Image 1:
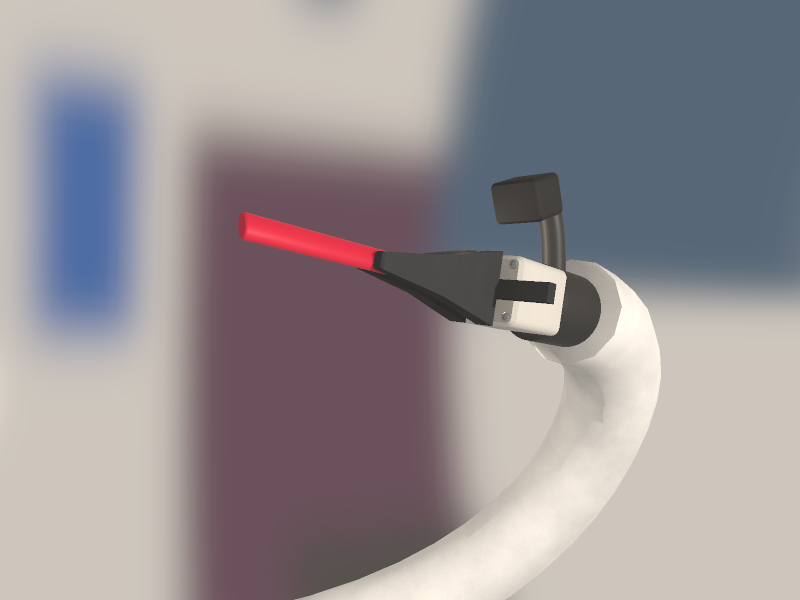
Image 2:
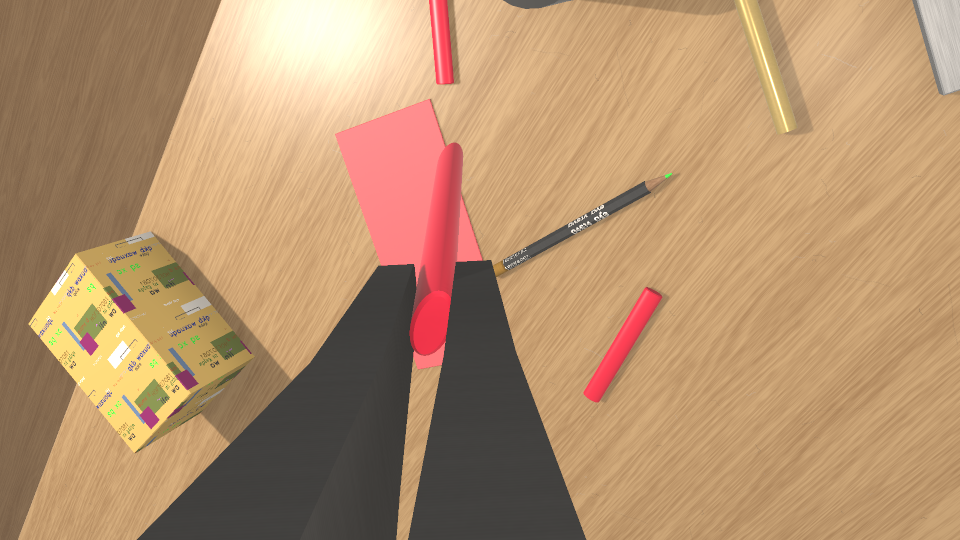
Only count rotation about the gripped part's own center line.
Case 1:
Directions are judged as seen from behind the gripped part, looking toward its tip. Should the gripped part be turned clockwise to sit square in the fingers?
no
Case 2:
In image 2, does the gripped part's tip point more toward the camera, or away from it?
away
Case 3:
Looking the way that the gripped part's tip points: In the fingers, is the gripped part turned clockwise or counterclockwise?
clockwise
